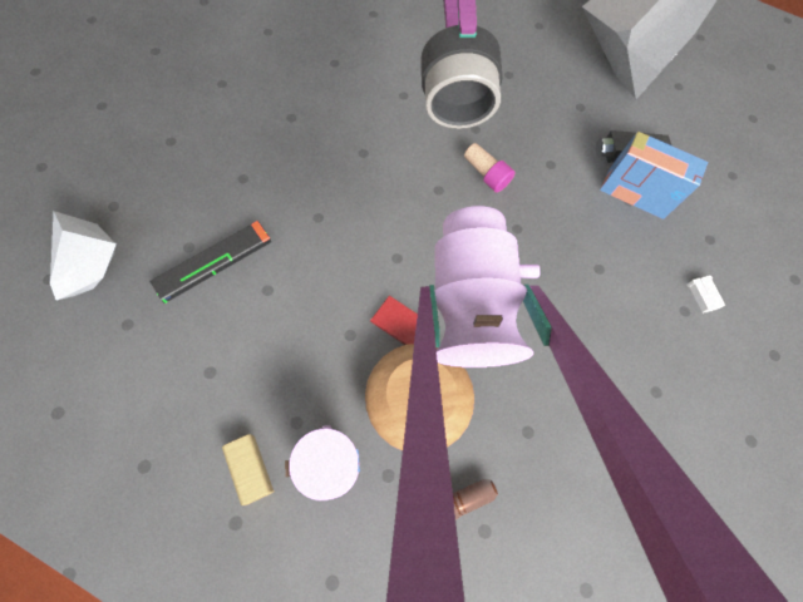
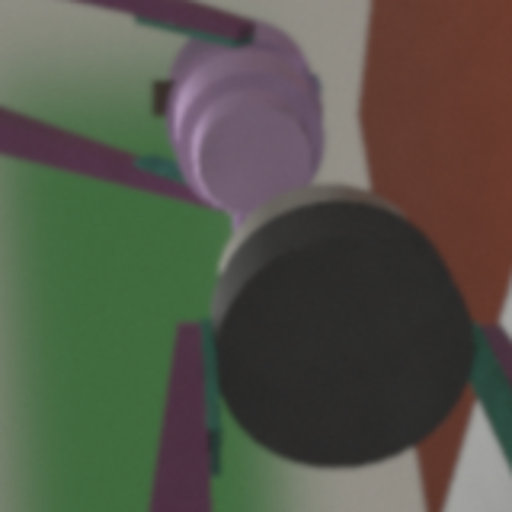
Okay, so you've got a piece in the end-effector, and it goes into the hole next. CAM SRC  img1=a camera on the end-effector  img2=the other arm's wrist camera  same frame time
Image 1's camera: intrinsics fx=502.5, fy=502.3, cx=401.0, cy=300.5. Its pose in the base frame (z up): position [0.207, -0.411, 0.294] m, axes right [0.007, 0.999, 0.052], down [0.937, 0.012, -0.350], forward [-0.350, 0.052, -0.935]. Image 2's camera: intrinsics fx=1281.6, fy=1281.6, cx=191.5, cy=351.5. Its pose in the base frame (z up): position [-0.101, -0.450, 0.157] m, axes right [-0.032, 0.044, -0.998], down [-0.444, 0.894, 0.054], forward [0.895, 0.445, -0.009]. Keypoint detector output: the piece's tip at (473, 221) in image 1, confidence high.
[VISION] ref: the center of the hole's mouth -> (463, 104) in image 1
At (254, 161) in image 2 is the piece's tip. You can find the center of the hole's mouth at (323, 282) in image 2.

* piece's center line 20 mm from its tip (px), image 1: (477, 274)
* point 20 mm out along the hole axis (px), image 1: (465, 146)
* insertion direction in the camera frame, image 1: [-0.01, -0.94, 0.34]
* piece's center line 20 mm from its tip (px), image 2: (247, 129)
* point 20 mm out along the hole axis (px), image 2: (308, 231)
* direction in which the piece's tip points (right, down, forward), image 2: [0.02, 0.44, -0.90]
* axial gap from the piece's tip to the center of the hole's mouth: 55.8 mm
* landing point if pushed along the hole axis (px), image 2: (279, 284)
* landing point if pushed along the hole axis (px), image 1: (465, 93)
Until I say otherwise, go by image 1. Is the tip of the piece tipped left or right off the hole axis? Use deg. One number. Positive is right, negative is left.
0.0
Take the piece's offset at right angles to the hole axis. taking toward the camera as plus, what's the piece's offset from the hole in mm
+5.9 mm
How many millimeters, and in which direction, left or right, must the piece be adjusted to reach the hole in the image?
1.3 mm, left
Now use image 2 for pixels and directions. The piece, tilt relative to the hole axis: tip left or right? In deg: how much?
0.0°
